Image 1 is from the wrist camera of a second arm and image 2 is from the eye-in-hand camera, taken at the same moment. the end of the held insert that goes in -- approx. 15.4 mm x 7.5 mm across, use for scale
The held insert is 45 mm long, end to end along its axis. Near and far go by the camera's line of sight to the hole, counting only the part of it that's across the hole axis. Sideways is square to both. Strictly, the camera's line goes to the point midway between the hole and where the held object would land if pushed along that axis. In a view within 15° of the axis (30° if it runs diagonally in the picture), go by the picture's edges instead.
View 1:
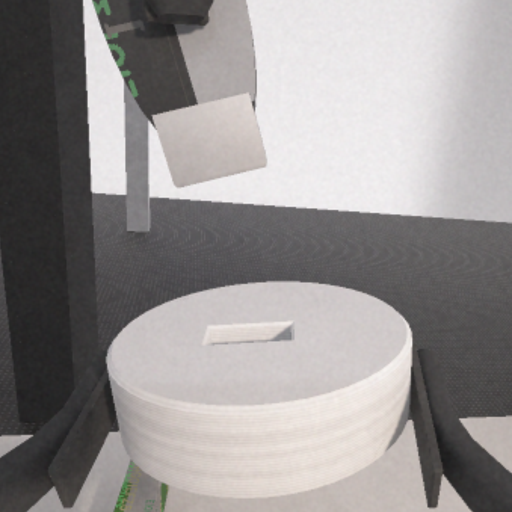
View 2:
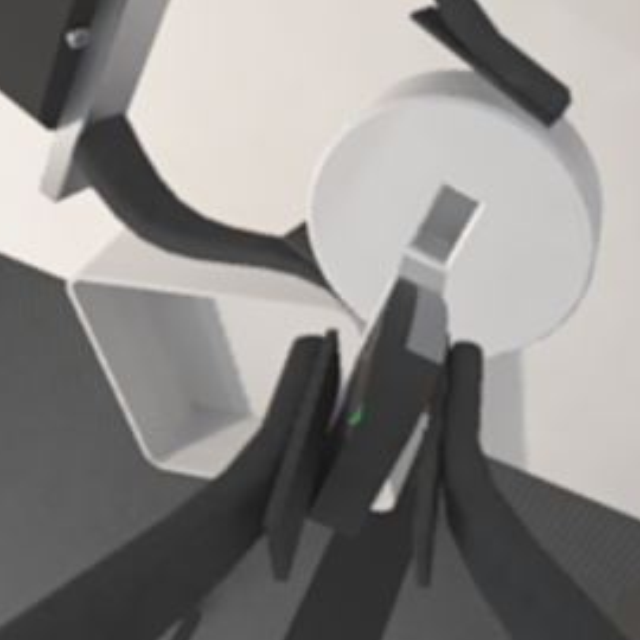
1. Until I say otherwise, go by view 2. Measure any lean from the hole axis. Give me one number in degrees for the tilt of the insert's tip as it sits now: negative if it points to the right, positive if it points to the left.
+5°

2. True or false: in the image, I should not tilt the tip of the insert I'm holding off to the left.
True

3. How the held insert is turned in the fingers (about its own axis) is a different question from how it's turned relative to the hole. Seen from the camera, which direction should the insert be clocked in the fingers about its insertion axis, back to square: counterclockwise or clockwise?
counterclockwise

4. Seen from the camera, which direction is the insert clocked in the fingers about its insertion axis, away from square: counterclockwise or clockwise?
clockwise

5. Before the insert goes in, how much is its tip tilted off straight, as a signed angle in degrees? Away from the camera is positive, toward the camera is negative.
+11°

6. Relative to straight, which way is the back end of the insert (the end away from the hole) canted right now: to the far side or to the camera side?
Camera side

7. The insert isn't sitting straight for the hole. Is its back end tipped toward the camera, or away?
Toward

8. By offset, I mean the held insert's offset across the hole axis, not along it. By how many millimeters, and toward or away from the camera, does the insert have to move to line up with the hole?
2.1 mm away from the camera.

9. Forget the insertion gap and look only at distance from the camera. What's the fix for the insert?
Move it away from the camera.

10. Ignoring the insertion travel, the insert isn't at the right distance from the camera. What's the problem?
It's too close to the camera.
